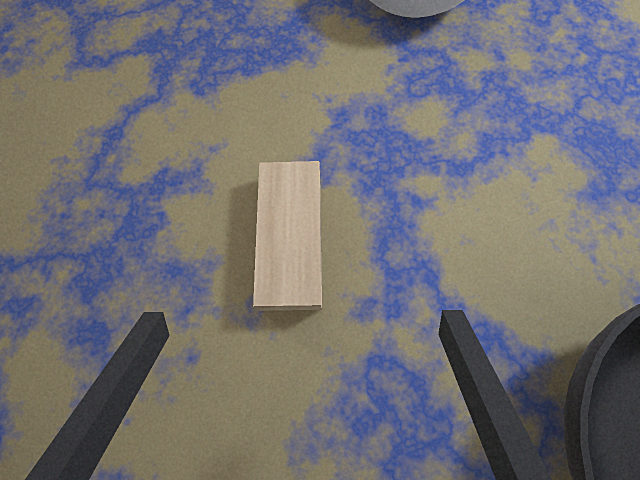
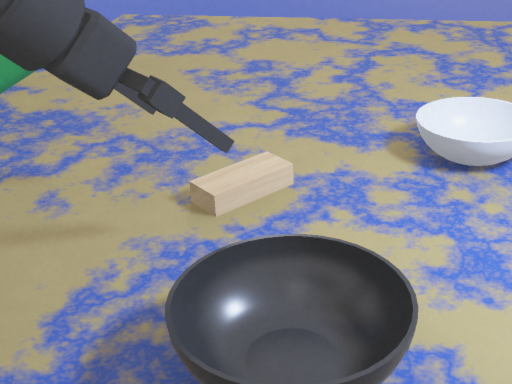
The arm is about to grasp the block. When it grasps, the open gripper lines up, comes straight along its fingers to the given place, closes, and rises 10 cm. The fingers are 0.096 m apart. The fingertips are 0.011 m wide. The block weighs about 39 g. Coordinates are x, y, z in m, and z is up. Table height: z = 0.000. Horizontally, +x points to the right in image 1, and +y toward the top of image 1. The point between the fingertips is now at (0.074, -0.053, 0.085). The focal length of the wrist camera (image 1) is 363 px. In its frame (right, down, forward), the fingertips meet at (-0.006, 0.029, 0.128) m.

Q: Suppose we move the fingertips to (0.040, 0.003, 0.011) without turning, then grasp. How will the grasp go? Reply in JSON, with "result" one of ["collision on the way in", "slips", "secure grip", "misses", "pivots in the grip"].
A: {"result": "secure grip"}
